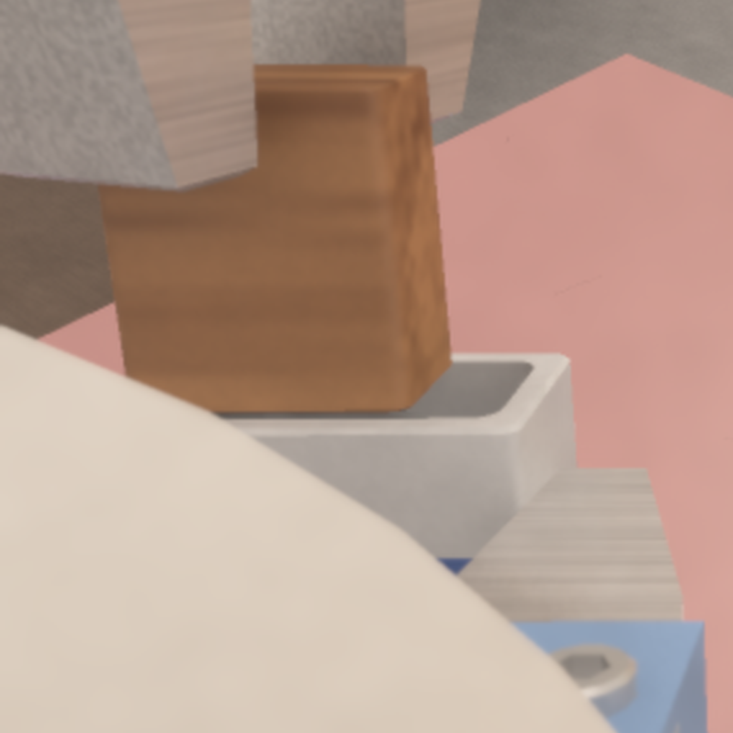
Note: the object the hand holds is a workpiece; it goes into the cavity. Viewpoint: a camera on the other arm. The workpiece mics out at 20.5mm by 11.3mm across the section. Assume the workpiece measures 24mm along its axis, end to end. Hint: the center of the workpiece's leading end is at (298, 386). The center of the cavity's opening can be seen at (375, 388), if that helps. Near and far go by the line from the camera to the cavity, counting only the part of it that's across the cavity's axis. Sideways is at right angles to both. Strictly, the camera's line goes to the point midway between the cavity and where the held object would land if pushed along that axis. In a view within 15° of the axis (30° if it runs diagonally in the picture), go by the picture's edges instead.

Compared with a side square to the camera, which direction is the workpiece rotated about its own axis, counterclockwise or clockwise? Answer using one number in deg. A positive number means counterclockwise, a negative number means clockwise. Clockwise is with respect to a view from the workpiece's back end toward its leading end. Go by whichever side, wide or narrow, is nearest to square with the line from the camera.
-24
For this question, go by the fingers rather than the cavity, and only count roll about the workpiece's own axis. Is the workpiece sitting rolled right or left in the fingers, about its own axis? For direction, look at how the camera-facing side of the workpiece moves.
Right
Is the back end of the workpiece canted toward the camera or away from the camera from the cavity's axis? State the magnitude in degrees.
0 degrees
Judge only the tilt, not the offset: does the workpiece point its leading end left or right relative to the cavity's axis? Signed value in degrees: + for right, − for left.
0
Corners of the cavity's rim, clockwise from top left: (191, 419), (266, 361), (540, 360), (495, 418)
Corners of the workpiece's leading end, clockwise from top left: (122, 413), (197, 361), (457, 361), (408, 413)
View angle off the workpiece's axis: 71 degrees
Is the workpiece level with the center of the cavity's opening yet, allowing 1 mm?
Yes
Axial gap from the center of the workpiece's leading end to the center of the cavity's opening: 0.3 mm
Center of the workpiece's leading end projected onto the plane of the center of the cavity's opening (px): (298, 390)
